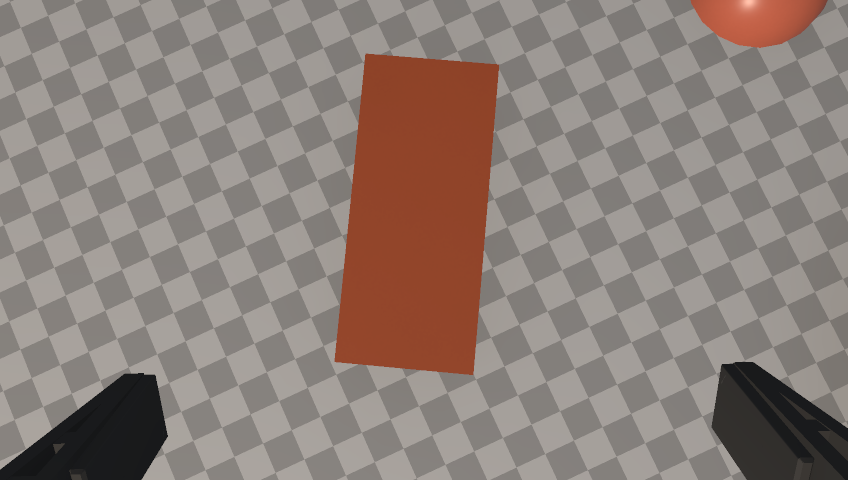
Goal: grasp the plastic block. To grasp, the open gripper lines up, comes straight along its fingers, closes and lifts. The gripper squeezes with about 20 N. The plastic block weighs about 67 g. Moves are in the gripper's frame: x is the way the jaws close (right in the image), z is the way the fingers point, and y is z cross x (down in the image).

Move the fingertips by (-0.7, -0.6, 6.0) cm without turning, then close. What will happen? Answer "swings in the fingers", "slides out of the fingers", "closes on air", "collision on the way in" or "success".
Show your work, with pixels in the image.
Open fingertips: (222, 253) and (595, 245)
Their height above the table: 3.3 cm
Way in: clear.
Between the pads: nothing. They close 1.0 cm short of it.
Answer: closes on air
